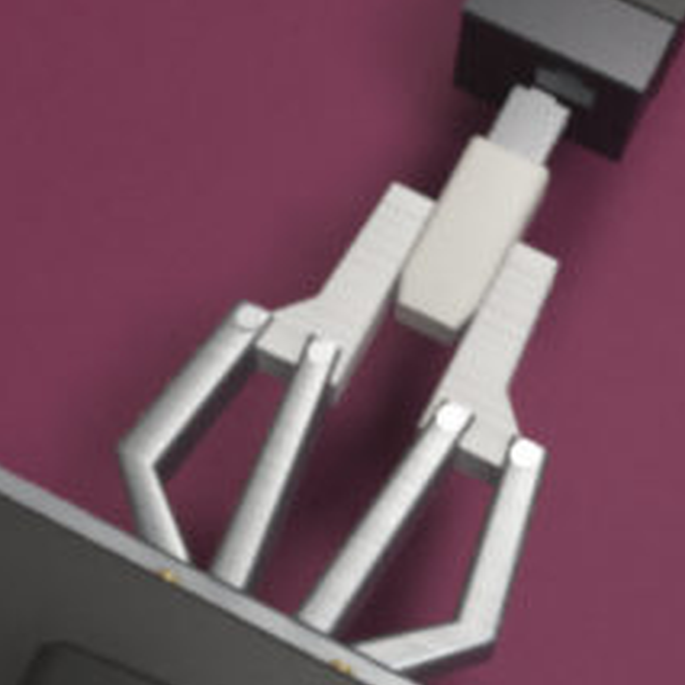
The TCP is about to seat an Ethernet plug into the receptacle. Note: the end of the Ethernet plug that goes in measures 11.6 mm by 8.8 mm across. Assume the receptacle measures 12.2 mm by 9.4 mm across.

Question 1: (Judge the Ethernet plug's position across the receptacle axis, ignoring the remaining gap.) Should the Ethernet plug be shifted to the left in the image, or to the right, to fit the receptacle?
It should be shifted to the right.

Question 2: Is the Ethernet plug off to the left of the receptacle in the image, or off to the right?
It's off to the left.

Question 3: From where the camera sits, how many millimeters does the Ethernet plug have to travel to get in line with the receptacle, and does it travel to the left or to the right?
3 mm, to the right
